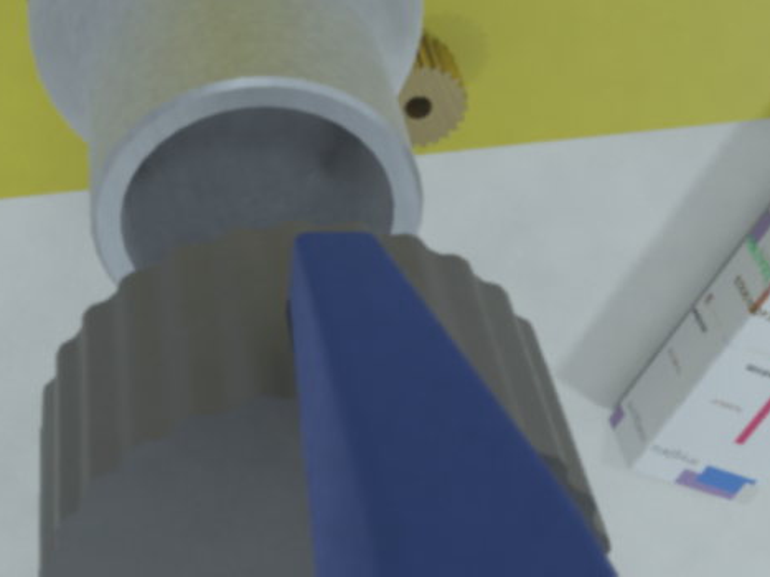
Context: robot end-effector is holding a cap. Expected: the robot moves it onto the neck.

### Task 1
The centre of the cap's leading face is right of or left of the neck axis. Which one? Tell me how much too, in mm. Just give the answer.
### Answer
0.3 mm right
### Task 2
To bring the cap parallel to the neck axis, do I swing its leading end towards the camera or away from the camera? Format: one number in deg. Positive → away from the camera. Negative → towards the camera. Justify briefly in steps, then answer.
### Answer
If it were straight, the cap would be seen about 45° from end-on
It's seen about 45° from end-on
Its rear end leans 45 - 45 = 0°
So: 0
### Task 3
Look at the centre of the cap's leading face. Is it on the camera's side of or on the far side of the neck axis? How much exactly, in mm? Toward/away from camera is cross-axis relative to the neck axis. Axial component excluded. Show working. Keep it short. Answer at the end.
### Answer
Leading end at [294, 421], neck at [257, 219]
Gap along the axis ≈ 22.3 mm
Pushed straight on, it lands at [258, 202]
Its miss has a component of 16.3 px towards the camera
Scale that way ≈ 10.62 px/mm
Offset = 16.3 / 10.62 = 1.5 mm
So: 1.5 mm to the camera's side
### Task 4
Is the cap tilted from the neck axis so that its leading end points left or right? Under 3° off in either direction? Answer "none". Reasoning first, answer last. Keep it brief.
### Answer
Leading end at [294, 421]
10 mm back along its center line: [314, 546]
If it were straight, that would be at [314, 546]
The difference has a component of 0.0 px left
At about 17.26 px/mm, that's 0.0 / 17.26 = 0.0 mm
Its rear end leans asin(0.0 / 10) = 0° that way
So: none
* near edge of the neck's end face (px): [235, 88]
